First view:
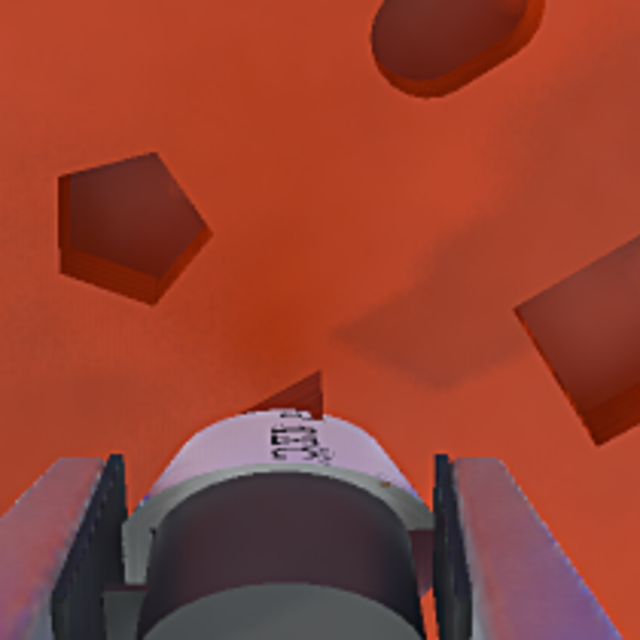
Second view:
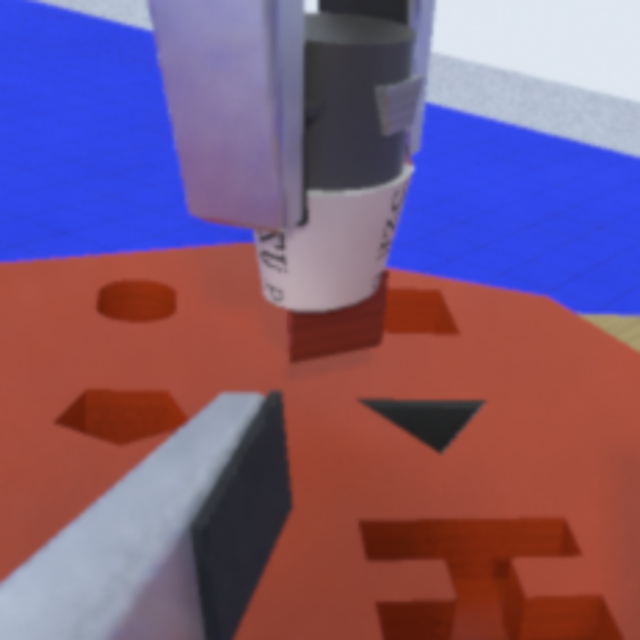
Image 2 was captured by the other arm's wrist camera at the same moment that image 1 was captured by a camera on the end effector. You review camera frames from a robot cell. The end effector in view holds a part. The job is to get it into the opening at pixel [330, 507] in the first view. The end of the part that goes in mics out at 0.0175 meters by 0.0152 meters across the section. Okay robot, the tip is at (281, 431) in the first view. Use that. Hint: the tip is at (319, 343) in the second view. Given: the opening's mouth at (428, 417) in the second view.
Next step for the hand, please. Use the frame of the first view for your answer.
Roll the part 32° counterclockwise, as seen from its tail end. Move the part 6 mm right and 18 mm to the far side. Then push it straight in.
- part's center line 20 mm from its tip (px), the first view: (281, 510)
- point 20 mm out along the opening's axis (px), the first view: (336, 585)
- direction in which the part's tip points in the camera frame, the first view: [-0.05, -0.43, 0.90]
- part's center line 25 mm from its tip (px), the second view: (330, 196)
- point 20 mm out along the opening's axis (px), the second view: (440, 306)
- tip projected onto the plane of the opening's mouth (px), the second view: (314, 405)
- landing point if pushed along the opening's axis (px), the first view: (281, 393)
